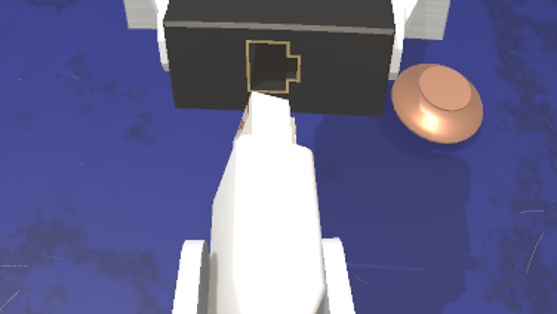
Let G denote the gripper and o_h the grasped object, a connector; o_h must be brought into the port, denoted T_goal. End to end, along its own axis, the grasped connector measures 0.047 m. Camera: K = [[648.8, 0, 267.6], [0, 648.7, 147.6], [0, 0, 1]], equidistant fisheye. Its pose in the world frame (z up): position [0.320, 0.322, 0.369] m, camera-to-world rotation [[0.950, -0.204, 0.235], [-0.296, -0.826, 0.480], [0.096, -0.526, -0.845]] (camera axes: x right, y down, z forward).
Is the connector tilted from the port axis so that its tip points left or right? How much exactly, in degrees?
4.2° left
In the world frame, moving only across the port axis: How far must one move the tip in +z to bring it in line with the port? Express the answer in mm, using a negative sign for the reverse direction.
-2.0
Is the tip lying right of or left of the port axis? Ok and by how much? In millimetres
0.4 mm left
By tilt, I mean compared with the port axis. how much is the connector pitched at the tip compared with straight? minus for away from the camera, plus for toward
-7.0°
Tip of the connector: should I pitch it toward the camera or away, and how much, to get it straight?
Toward, 7.0°
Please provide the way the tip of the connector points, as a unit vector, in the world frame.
[0.29, 0.91, -0.30]
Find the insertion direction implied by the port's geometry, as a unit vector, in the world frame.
[0.37, 0.91, -0.18]
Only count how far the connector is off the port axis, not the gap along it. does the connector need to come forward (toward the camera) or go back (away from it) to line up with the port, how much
back, 2.0 mm
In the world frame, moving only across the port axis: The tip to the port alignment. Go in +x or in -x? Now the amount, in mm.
0.3 mm +x
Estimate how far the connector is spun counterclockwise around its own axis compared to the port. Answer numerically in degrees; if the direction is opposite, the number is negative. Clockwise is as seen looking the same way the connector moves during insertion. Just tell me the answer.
-18.0
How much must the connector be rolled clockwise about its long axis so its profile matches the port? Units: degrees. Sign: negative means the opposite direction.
-18.0
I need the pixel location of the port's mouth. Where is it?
(267, 67)
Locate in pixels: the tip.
(260, 120)
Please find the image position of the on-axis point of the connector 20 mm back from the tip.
(261, 201)
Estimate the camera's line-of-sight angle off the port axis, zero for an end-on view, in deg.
40.2
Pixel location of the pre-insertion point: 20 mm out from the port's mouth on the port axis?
(260, 140)
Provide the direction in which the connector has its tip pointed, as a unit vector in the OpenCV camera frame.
[-0.02, -0.65, 0.76]
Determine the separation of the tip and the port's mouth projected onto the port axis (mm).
17.0
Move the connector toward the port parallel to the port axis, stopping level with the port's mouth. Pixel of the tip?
(266, 59)
